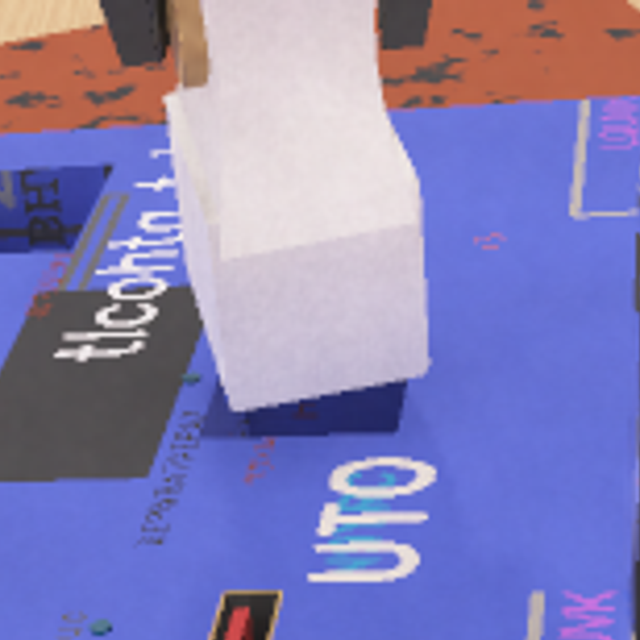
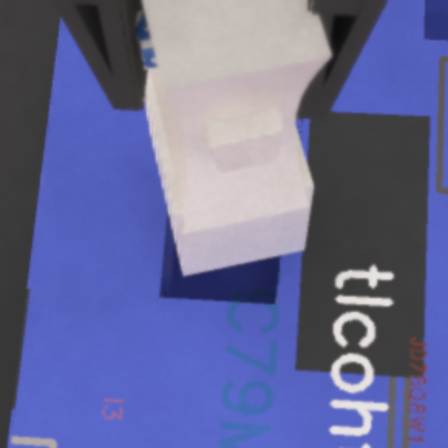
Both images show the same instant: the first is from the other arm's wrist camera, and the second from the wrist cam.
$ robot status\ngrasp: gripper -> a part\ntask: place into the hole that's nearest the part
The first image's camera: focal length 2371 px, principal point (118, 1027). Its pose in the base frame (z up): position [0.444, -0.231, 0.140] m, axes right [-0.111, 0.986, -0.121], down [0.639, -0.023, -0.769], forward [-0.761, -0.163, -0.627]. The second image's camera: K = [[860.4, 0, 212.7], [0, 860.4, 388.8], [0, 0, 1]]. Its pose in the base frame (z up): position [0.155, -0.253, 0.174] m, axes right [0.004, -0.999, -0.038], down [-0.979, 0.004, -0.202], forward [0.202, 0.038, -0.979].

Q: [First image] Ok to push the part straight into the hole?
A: No. Swing the part's top 7° away from the viewer, pivoting on its leading end. Twist it 17° clockwise, as seen from its top. Move the part 1 mm to the right and 3 mm away from the viewer. Then push it straight in.
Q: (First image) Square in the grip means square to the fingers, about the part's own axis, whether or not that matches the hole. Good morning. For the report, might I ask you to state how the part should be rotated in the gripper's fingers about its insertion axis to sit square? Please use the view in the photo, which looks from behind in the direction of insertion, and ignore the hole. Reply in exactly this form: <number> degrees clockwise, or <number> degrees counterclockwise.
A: 17 degrees clockwise
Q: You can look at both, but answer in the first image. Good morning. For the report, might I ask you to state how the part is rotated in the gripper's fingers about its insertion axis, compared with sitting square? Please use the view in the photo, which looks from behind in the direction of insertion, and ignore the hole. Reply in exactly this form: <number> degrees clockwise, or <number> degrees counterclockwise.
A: 17 degrees counterclockwise
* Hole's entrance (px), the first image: (313, 375)
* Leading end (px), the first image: (304, 327)
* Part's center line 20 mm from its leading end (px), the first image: (286, 137)
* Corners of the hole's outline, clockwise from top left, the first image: (237, 323), (421, 315), (397, 433), (197, 439)
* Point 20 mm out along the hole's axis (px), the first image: (298, 182)
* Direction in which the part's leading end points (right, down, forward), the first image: [0.14, 0.69, 0.71]
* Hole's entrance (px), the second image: (223, 223)
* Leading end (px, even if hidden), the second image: (224, 193)
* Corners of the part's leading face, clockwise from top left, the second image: (154, 139), (261, 116), (299, 251), (185, 275)
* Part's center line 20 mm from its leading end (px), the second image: (222, 118)
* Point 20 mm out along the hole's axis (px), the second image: (220, 170)
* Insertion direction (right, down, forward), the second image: [0.04, 0.20, 0.98]
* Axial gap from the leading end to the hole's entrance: 6 mm
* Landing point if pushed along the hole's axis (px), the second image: (225, 209)
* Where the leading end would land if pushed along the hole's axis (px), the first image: (308, 386)
